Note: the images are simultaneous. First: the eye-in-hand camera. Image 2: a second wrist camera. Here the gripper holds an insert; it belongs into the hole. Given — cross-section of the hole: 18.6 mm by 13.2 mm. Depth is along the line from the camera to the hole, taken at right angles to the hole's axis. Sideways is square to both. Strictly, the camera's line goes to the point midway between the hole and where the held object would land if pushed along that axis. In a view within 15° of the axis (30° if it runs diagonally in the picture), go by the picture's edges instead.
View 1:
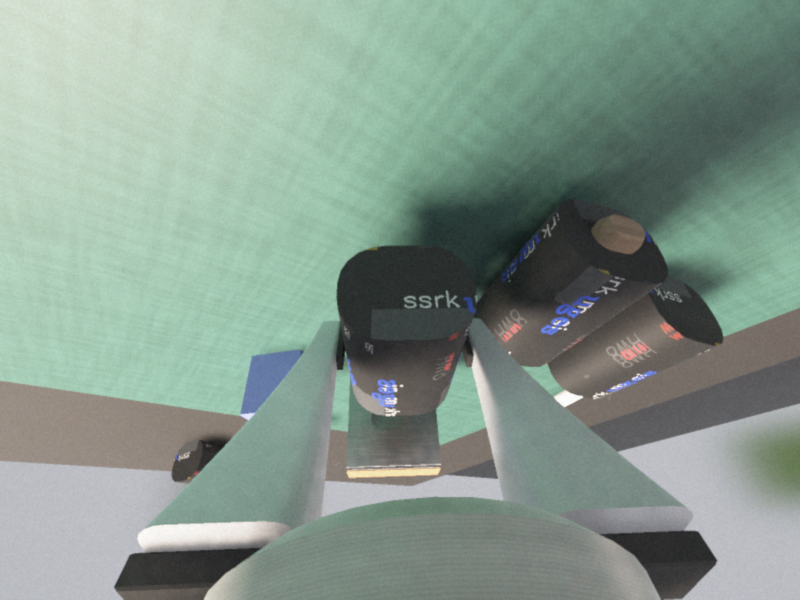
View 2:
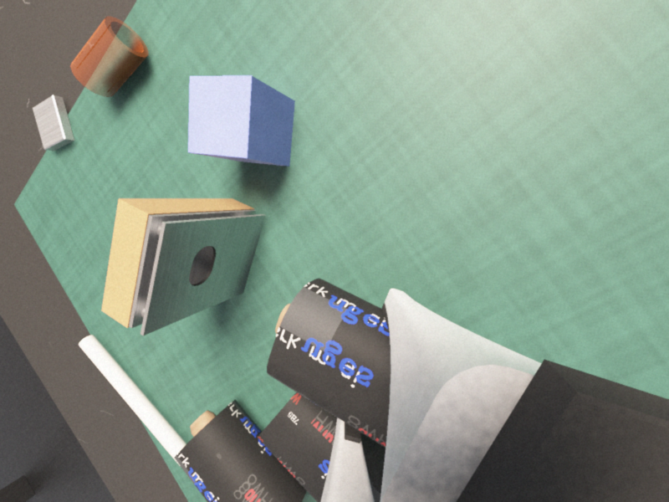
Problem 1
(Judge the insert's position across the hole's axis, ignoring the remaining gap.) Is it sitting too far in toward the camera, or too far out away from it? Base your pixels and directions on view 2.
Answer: Too far out away from it
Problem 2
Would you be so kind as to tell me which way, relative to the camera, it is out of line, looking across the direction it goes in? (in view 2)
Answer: Away from the camera
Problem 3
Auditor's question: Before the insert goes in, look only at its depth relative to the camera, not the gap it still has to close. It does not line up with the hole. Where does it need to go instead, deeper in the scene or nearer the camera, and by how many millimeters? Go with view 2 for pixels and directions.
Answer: Nearer the camera, 4.0 mm
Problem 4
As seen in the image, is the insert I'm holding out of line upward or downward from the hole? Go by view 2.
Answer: downward
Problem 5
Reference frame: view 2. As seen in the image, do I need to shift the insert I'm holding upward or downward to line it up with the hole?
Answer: upward
